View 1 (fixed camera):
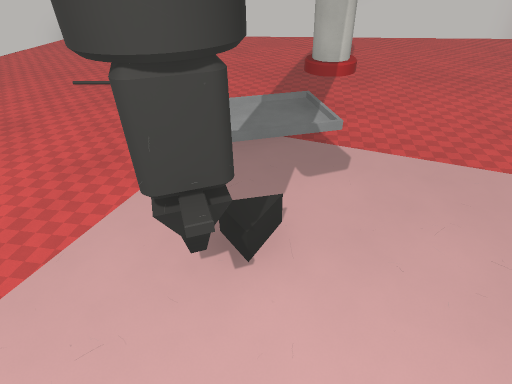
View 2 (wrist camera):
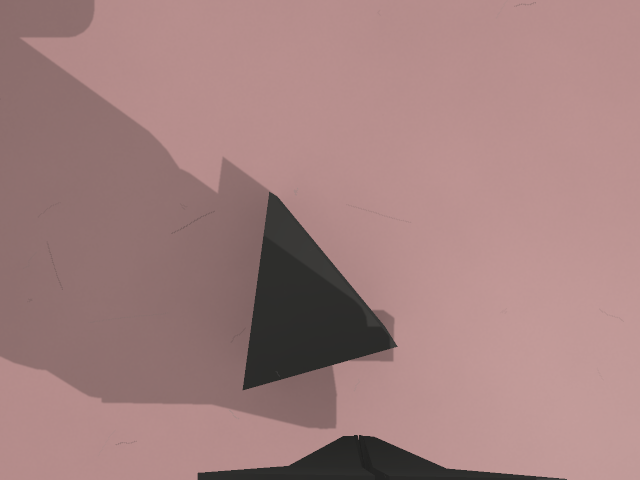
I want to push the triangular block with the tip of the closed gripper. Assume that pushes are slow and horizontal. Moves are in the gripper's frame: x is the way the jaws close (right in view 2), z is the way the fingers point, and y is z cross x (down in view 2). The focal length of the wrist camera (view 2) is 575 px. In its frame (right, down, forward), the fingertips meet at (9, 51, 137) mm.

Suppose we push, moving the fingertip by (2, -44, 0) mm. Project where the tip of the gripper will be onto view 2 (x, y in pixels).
(368, 270)

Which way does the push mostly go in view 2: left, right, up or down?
up

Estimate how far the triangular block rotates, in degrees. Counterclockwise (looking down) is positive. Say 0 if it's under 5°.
51

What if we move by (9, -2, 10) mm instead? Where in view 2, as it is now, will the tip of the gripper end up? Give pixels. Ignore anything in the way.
(391, 430)
